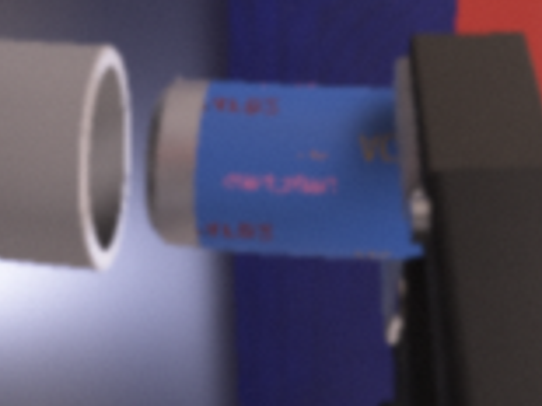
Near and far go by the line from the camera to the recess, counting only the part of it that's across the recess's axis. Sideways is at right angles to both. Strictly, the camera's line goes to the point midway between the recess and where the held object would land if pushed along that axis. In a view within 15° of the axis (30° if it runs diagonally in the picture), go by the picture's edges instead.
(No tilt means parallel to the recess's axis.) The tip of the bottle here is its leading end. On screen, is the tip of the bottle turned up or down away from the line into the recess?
up
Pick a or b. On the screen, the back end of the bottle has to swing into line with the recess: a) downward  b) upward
b
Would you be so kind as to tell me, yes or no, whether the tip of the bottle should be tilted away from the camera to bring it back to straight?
No
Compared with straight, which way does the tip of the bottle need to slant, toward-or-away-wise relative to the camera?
Toward the camera
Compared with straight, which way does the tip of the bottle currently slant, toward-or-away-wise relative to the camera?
Away from the camera
